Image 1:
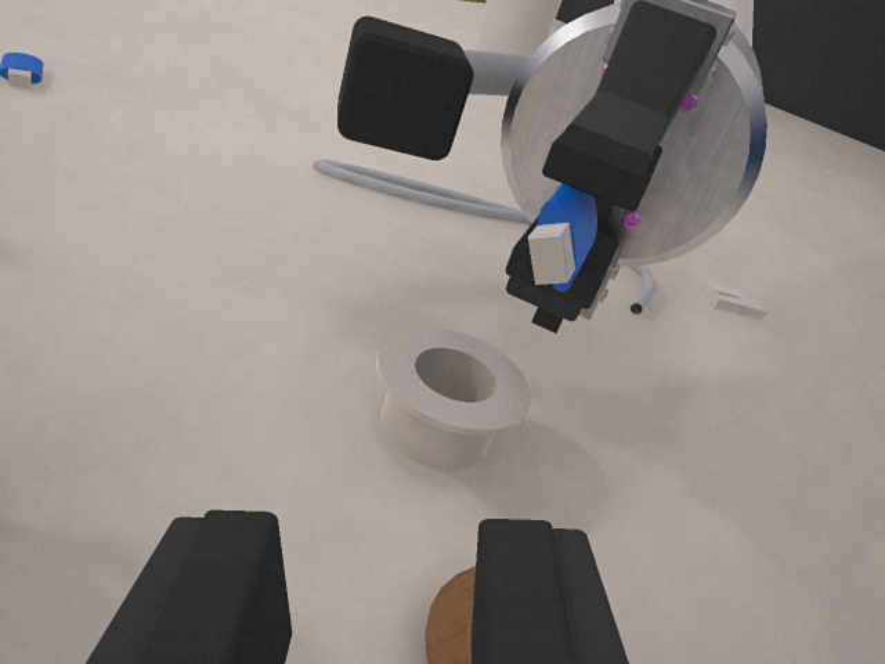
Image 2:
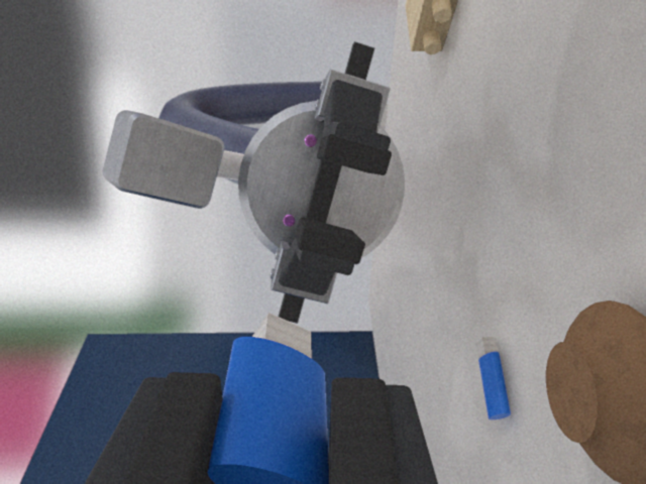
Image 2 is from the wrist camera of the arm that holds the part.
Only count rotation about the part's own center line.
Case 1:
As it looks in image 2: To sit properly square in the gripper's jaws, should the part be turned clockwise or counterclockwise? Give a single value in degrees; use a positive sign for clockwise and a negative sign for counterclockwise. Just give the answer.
-29
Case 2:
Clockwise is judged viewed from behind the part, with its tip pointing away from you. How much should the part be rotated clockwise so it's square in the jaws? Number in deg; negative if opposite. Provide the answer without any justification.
-29
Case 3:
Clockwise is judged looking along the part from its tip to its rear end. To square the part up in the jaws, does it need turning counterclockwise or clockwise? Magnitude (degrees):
Clockwise, 29°
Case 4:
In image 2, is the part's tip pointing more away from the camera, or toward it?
Away
